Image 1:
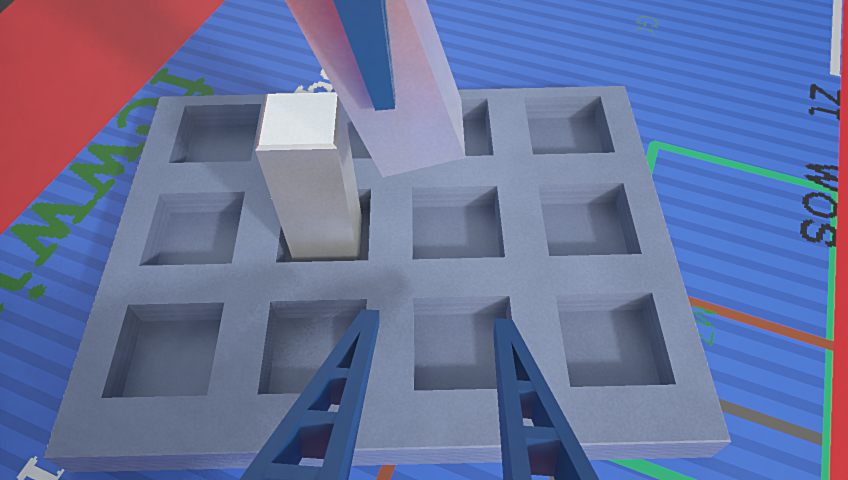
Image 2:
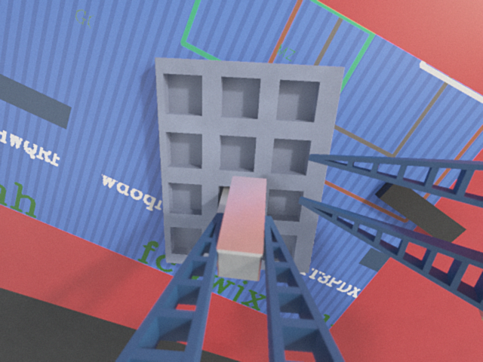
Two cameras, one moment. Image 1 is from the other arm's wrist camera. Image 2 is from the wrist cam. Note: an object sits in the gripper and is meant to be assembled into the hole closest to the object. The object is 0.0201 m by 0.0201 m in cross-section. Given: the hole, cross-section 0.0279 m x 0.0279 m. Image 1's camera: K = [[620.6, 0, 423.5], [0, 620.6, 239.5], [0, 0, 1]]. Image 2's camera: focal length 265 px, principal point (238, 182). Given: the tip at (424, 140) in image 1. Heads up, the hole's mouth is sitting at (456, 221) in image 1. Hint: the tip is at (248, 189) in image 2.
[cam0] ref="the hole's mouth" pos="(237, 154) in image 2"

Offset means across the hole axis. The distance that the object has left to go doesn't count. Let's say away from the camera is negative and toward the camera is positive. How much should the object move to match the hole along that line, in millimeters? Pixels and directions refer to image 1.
-11 mm
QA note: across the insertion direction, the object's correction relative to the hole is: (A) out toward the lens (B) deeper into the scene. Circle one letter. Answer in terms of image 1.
B
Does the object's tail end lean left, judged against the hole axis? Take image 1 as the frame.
Yes
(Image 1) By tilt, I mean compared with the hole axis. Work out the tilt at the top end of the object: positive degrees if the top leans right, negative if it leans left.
-17.4°
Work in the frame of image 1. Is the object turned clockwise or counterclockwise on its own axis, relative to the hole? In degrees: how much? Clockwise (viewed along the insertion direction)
0.0 degrees
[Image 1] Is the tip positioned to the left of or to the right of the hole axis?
Left
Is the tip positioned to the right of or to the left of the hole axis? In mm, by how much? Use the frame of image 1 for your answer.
9 mm left
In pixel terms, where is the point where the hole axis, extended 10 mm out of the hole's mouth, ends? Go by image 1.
(457, 201)
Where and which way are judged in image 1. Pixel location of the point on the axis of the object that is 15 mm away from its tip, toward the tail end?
(403, 93)
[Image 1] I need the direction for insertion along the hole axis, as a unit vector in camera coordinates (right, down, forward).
[0.01, 0.57, 0.82]
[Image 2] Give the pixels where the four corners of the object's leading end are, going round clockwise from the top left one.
(234, 176), (264, 179), (262, 201), (233, 199)
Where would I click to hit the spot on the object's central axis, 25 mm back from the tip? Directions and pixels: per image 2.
(245, 218)
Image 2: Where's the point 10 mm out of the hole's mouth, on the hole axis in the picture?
(236, 157)
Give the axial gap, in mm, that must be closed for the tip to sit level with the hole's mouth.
47 mm
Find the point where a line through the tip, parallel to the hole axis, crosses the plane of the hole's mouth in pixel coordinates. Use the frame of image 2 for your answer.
(249, 167)
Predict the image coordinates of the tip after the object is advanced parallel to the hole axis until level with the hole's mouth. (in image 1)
(426, 248)
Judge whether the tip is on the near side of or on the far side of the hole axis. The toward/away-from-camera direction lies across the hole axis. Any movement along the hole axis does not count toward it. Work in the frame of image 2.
Far side
